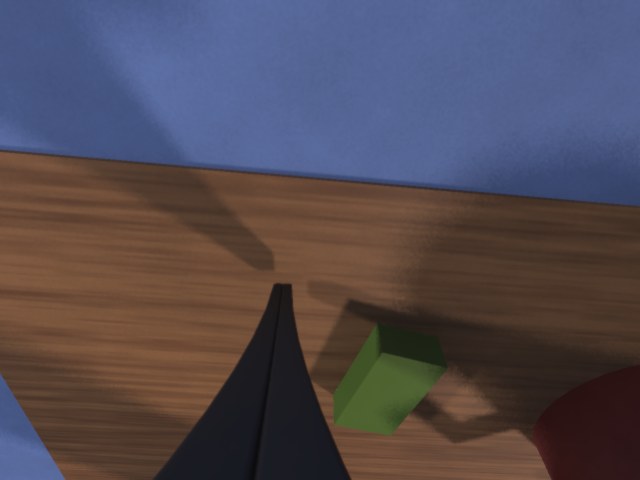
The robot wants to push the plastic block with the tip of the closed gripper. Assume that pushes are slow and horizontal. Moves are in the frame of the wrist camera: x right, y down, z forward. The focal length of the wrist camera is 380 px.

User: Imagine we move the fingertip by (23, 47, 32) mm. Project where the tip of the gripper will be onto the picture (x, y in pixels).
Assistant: (351, 400)

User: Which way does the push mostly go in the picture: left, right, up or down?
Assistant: down

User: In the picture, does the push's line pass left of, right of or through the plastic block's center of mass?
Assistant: Left of it

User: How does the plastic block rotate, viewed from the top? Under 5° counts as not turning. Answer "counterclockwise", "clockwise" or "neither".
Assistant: counterclockwise
